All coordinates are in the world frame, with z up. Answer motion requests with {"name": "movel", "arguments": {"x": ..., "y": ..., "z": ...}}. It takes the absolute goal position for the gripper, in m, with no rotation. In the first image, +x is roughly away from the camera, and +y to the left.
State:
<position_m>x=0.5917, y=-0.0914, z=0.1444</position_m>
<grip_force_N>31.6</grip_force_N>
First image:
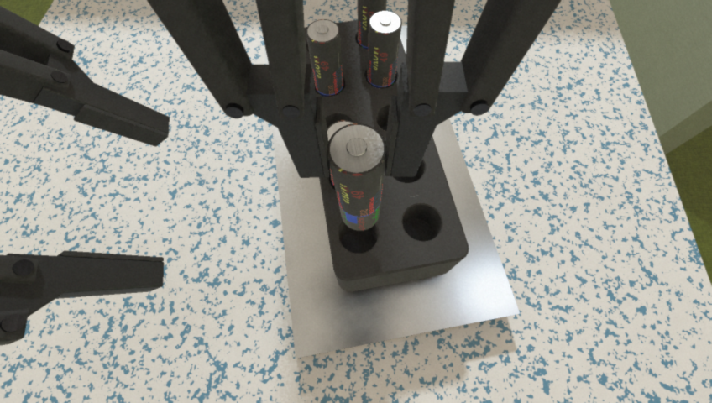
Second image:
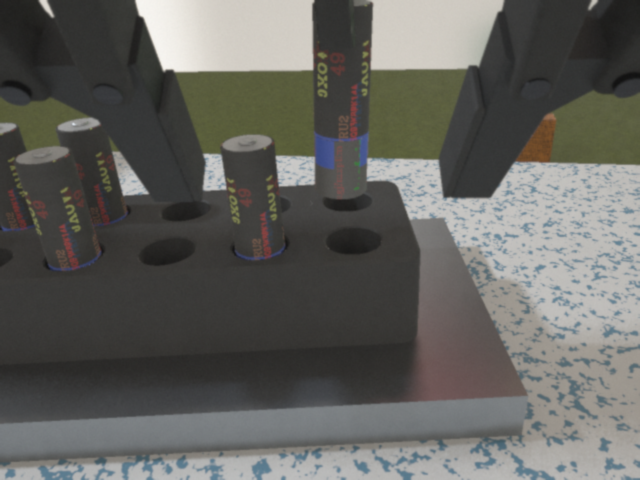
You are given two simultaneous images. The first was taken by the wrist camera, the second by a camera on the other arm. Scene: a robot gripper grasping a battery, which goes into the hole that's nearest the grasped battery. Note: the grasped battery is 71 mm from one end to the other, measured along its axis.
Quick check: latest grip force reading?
31.6 N

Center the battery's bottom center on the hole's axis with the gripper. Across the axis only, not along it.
{"name": "movel", "arguments": {"x": 0.5871, "y": -0.0898, "z": 0.1444}}

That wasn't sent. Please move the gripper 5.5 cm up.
{"name": "movel", "arguments": {"x": 0.5917, "y": -0.0914, "z": 0.1994}}
